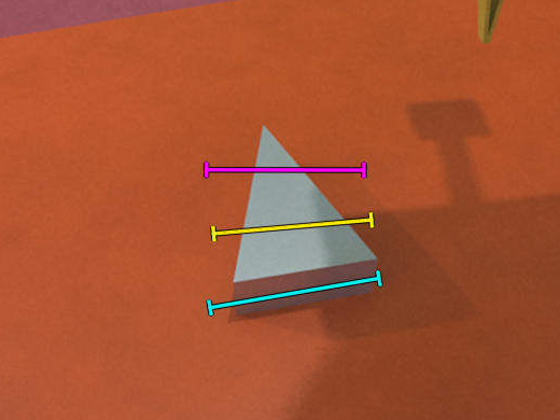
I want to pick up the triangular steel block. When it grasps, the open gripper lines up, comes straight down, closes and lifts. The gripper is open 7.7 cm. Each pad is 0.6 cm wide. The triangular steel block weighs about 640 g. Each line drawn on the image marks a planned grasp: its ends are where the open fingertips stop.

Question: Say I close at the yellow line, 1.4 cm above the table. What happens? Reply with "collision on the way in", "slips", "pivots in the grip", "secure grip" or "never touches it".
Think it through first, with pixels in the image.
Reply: Open fingertips: (213, 233) and (371, 219)
Way in: clear.
The fingers overlap it by 1.1 cm from their tips.
Width at the pads: 4.4 cm
Once gripped, the pads press on it about 20° from head-on.
Weight: about 640 g
Center of mass: (289, 233), 0.3 cm horizontally from the middle of where it's gripped
The pads can hold that.
Answer: secure grip
